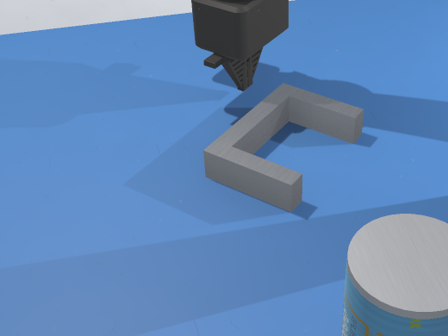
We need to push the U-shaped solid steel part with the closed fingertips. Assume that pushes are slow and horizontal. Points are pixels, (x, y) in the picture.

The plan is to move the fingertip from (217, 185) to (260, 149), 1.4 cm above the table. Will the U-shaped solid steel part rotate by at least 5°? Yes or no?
No
